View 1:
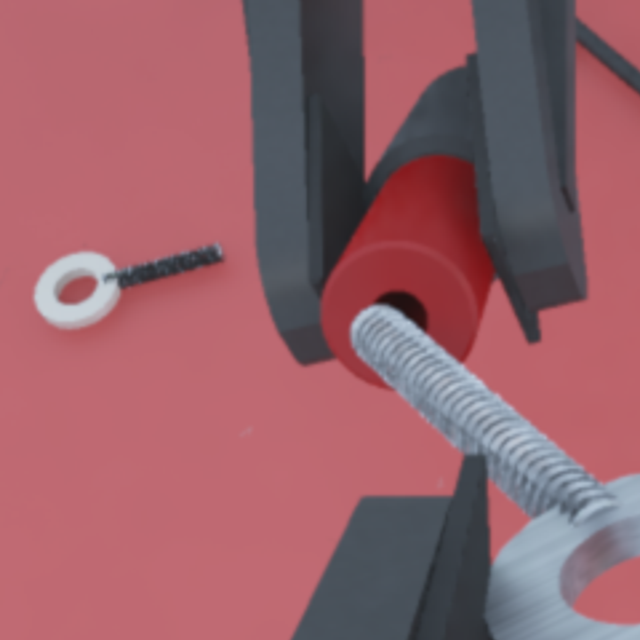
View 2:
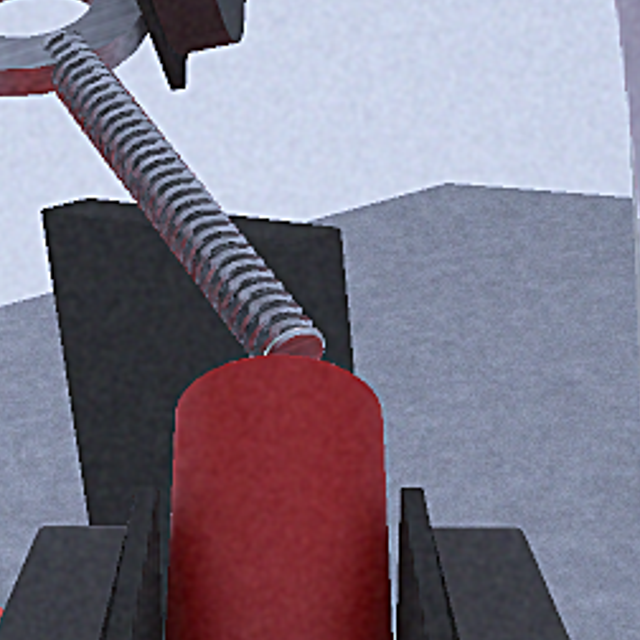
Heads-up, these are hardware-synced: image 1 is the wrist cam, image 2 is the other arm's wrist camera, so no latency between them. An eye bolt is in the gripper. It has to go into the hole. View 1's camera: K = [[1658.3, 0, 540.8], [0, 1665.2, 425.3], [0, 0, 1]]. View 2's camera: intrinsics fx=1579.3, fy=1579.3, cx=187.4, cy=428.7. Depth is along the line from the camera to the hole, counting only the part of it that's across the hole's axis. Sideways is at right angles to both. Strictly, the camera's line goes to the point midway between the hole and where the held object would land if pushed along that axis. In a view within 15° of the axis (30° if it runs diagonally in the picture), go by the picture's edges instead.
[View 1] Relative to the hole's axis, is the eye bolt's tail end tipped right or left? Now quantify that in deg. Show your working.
Tip at [376, 331]
30 mm back along its center line: [569, 504]
If it were straight, that would be at [285, 528]
The difference has a component of 251.1 px right
At about 19.28 px/mm, that's 251.1 / 19.28 = 13.0 mm
Its tail end leans asin(13.0 / 30) = 26° that way, so its tip points left
Answer: 26 degrees right
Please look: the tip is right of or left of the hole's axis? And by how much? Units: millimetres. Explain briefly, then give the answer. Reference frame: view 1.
Tip at [376, 331], hole at [398, 319]
Gap along the axis ≈ 3.4 mm
Pushed straight in, it lands at [383, 315]
Its miss has a component of 14.8 px left
Scale that way ≈ 14.46 px/mm
Offset = 14.8 / 14.46 = 1.0 mm
Answer: 1.0 mm left
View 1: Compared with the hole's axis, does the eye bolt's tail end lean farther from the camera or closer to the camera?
closer
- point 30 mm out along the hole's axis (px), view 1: [317, 505]
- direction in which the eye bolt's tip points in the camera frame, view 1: [-0.42, -0.35, 0.84]
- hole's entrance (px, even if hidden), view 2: [278, 413]
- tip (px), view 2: [295, 358]
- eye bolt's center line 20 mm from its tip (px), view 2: [145, 163]
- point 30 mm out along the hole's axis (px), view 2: [278, 40]
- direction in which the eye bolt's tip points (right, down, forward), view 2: [0.43, 0.64, -0.64]
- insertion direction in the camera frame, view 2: [-0.03, 0.81, -0.58]
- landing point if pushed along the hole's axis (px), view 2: [295, 408]
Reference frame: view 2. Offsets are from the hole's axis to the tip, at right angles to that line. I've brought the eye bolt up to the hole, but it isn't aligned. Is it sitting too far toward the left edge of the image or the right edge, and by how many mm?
The right edge, 0.9 mm
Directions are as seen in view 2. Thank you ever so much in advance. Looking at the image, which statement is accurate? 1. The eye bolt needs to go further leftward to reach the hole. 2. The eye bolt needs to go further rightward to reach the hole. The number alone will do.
1
